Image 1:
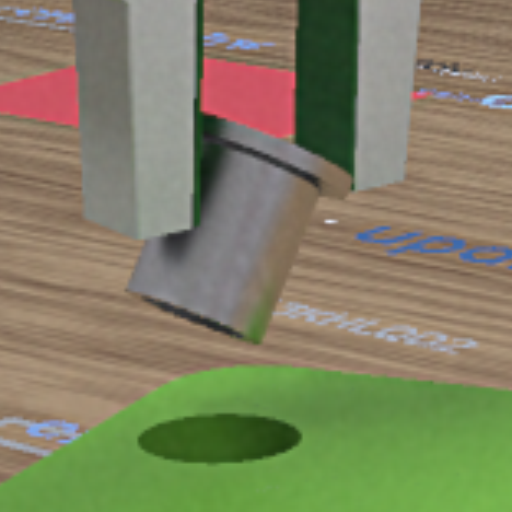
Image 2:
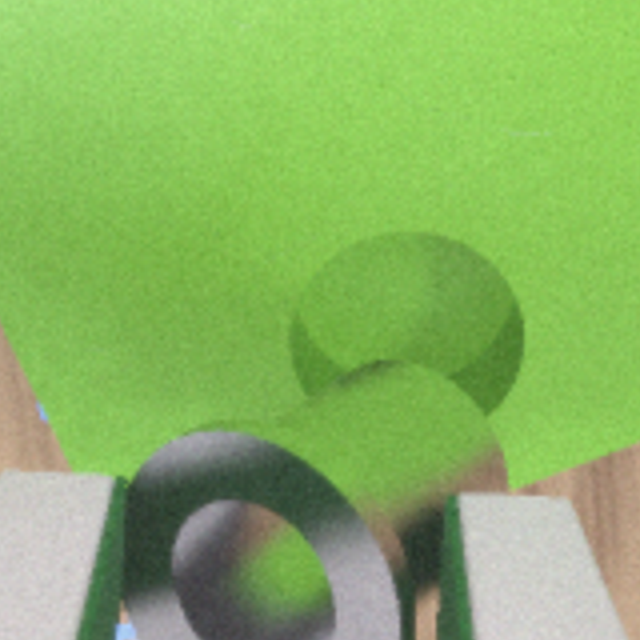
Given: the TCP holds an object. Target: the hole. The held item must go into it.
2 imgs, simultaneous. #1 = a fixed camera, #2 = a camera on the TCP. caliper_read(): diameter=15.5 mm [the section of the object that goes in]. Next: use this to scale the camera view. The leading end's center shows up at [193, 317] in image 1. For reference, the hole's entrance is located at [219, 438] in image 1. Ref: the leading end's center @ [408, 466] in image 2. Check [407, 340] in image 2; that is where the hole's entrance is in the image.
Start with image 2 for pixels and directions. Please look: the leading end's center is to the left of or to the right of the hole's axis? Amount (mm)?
left, 0.4 mm

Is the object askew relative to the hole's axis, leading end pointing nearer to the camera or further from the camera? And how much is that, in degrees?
further, 3°

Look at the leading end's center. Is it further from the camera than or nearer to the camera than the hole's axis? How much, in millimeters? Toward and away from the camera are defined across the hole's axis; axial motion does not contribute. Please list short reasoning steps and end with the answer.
Image 2: leading end at [408, 466], hole at [407, 340]
Image 1: leading end at [193, 317], hole at [219, 438]
Let g be the gap along the axis, d the offset away from image 2's camera, and s the offset to the right in image 2
s ≈ -0.4 mm
In image 2 it looks 8.5 mm out along the axis: 0.41 g + 0.91 d = 8.5
In image 1 it looks 12.7 mm out along the axis: 0.95 g + 0.21 d - 0.21 s = 12.7
Solving: g = 12.5 mm, d = 3.7 mm
Answer: further, 3.7 mm

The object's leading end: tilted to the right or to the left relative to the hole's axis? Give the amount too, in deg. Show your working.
Leading end at [408, 466]
10 mm back along its center line: [334, 526]
If it were straight, that would be at [412, 539]
The difference has a component of 78.0 px to the left
At about 15.41 px/mm, that's 78.0 / 15.41 = 5.1 mm
Its rear end leans asin(5.1 / 10) = 31° that way, so its leading end points to the right
Answer: right, 31°
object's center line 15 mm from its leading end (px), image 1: [245, 186]
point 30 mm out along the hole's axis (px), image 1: [211, 161]
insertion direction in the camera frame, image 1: [0.03, 0.98, 0.22]
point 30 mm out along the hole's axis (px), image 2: [418, 545]
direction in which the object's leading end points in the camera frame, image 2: [0.48, -0.20, 0.85]
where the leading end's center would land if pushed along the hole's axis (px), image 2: [405, 388]
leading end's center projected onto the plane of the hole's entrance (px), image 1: [196, 430]

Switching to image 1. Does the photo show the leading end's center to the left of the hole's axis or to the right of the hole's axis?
left

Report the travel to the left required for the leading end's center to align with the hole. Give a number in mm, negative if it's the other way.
-2.4
